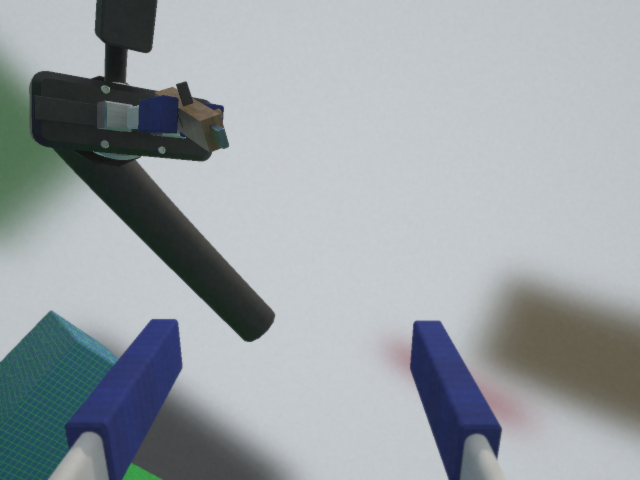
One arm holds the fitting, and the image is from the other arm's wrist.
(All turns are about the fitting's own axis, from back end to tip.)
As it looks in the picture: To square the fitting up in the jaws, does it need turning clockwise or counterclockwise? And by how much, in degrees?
Clockwise, 26 deg
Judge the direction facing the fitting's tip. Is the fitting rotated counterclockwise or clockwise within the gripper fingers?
Counterclockwise
